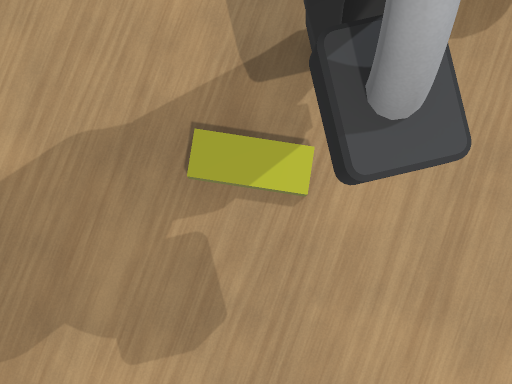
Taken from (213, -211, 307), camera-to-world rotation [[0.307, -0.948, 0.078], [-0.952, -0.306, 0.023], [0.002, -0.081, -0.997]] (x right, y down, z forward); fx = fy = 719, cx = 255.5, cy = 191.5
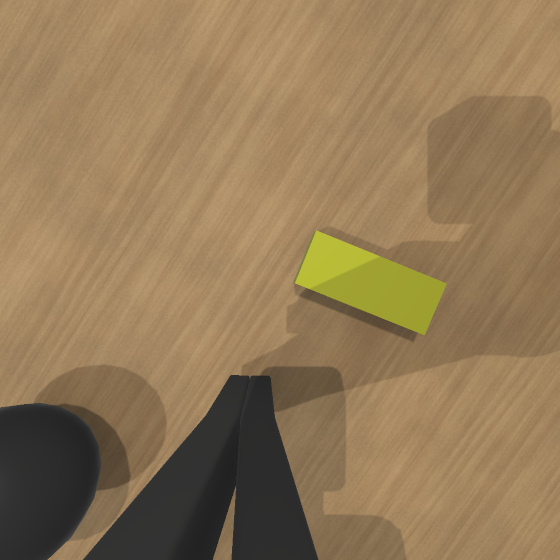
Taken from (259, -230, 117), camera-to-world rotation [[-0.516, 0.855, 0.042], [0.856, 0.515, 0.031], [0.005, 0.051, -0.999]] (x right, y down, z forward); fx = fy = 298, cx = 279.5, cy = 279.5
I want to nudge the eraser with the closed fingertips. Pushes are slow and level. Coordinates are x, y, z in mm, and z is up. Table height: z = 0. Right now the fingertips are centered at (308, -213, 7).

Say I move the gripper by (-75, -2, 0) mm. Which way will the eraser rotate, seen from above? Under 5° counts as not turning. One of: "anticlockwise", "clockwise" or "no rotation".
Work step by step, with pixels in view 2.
The push goes from (249, 400) to (349, 226).
In view 2, it goes mostly up.
The center of mass is at (366, 282).
The push's line passes left of the center of mass.
Pushing up, left of the center of mass, turns it clockwise.
Answer: clockwise

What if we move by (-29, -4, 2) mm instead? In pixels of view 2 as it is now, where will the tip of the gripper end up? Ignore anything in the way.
(280, 329)

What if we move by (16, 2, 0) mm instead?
(232, 438)
